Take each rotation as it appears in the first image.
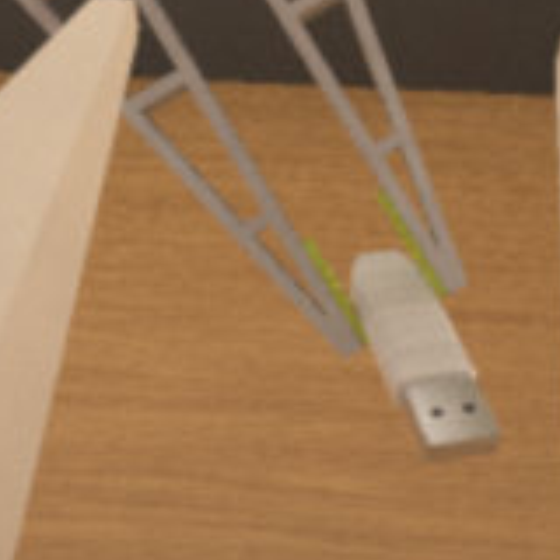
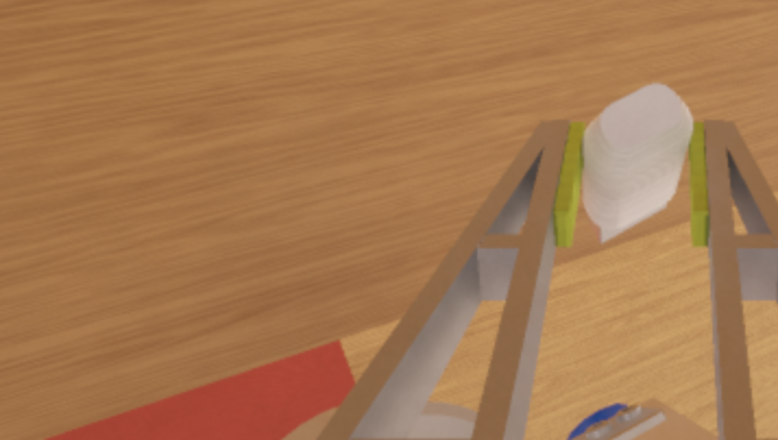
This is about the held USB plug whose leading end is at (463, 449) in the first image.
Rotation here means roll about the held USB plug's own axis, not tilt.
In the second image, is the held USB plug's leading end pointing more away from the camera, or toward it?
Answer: Away

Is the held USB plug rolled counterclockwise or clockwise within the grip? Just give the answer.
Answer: Clockwise

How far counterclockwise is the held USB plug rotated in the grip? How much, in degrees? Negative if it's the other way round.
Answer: -30.5
